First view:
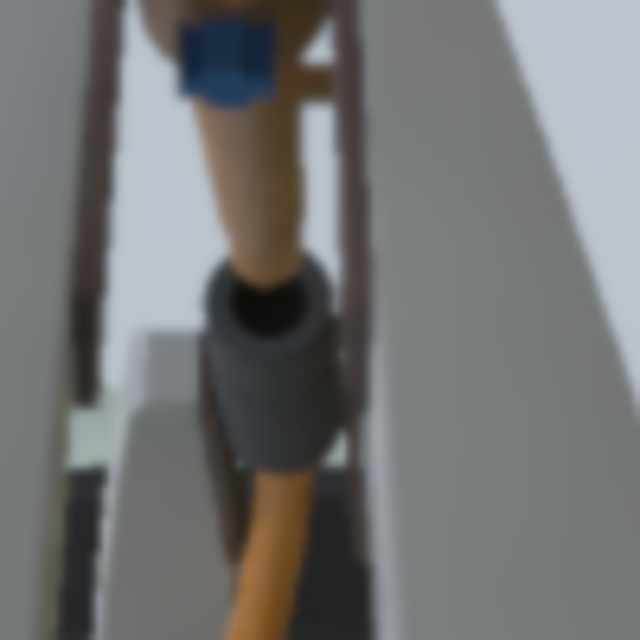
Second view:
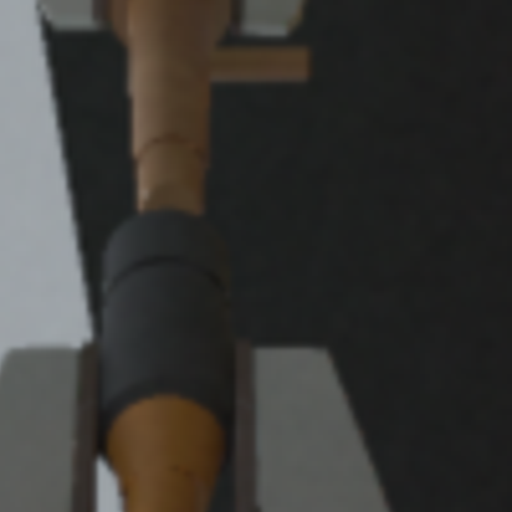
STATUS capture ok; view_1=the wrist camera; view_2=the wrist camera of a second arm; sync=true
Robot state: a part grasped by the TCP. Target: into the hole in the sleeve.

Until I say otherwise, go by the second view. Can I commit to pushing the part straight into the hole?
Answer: Yes. It's lined up and straight, so slide it straight in.
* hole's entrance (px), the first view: (269, 300)
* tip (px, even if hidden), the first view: (267, 252)
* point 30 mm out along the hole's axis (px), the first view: (245, 110)
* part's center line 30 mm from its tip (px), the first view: (241, 47)
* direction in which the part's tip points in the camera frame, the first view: [0.03, 0.47, 0.88]
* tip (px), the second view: (170, 207)
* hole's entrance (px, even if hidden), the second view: (166, 260)
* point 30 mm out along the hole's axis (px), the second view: (167, 80)
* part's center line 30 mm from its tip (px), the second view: (170, 38)
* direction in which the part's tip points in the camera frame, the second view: [0.01, 0.46, -0.89]
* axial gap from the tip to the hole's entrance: 8.2 mm
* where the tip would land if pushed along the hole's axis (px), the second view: (170, 261)
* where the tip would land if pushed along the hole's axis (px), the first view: (273, 299)
